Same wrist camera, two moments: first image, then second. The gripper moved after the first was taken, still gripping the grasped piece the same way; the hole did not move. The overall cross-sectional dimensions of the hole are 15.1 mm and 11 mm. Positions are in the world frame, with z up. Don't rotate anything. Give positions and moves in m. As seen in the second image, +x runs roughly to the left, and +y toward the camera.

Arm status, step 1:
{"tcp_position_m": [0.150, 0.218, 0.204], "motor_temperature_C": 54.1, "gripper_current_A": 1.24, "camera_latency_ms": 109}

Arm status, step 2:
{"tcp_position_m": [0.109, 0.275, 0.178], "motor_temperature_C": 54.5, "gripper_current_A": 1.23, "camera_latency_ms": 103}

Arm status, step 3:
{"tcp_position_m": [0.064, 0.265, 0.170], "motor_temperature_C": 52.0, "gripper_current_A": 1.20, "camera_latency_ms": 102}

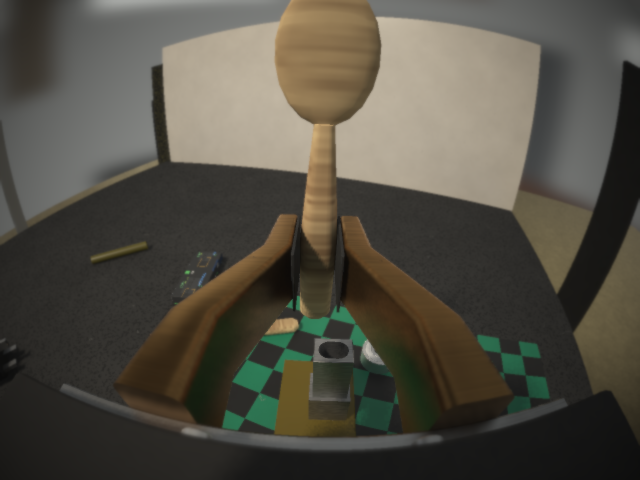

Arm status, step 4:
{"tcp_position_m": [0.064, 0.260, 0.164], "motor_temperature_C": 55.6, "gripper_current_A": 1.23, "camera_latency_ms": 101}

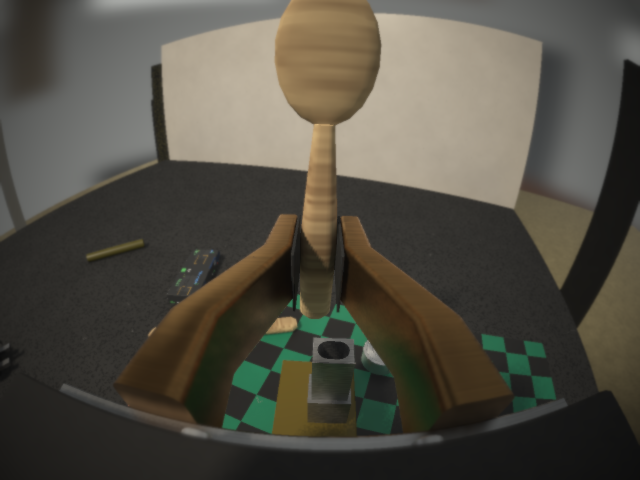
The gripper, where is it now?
[0.064, 0.260, 0.164]

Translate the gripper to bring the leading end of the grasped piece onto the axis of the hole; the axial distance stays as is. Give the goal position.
[0.054, 0.268, 0.164]

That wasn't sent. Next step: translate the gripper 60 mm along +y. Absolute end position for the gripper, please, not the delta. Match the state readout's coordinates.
[0.064, 0.320, 0.164]
